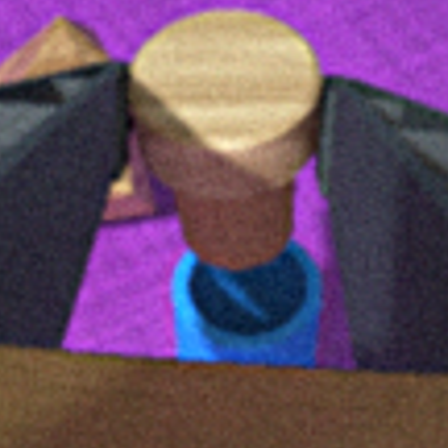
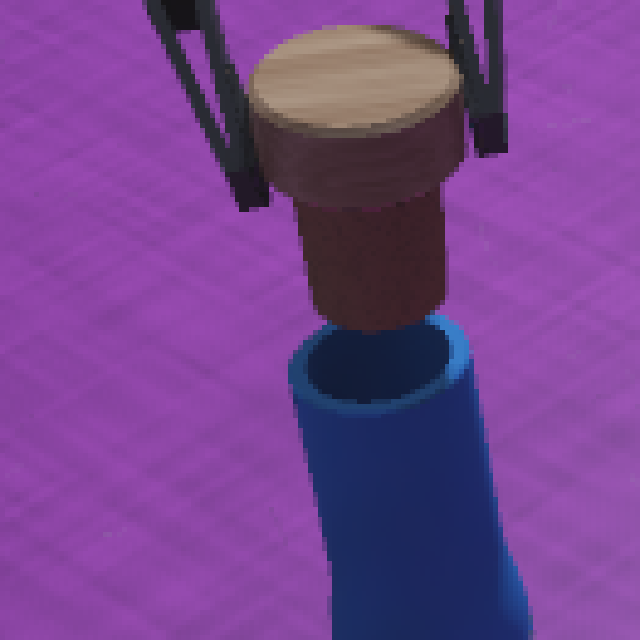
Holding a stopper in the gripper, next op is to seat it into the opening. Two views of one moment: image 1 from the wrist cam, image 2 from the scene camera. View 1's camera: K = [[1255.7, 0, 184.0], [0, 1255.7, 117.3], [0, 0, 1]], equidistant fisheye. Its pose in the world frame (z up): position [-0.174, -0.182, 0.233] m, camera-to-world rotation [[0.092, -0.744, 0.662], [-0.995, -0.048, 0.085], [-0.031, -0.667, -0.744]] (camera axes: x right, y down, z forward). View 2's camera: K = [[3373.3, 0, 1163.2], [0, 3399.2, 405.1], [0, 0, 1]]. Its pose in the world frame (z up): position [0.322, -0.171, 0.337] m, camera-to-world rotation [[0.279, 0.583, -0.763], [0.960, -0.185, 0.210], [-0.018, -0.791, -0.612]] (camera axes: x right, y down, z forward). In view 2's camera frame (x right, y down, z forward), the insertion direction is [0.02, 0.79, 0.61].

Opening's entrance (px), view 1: (247, 284)
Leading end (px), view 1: (237, 222)
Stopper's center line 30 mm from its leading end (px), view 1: (224, 88)
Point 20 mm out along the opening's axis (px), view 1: (248, 209)
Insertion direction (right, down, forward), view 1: [0.03, 0.67, 0.74]
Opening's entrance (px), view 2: (378, 358)
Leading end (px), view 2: (379, 291)
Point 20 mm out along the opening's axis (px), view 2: (354, 235)
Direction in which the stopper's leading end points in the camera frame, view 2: [-0.04, 0.80, 0.60]
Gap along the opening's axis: 12.7 mm
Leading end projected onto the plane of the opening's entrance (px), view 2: (394, 368)
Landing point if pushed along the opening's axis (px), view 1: (237, 269)
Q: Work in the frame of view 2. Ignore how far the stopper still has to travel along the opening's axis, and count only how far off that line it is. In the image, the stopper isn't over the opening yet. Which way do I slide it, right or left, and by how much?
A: Left, 1.8 mm
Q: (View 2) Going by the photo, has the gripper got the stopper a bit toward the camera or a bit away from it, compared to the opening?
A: A bit toward the camera, 3.0 mm.
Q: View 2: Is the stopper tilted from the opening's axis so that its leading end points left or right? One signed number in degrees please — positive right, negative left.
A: -3
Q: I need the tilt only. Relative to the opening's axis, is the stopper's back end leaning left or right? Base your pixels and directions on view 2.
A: Right
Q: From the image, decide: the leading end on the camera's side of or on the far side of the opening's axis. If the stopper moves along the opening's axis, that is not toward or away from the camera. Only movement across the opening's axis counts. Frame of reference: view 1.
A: Far side
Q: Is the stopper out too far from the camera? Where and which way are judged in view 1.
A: Yes
